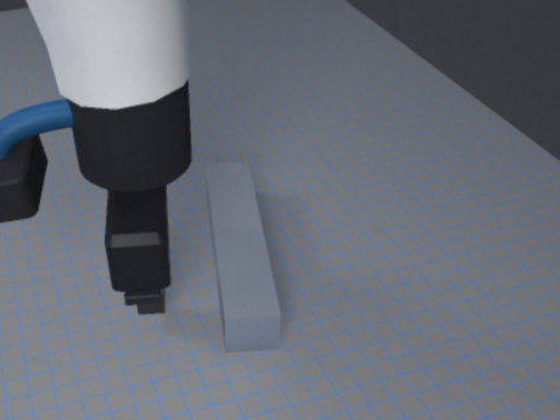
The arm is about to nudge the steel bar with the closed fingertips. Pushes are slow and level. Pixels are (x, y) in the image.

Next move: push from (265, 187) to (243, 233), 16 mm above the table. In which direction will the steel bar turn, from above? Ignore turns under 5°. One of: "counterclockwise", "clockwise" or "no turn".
counterclockwise
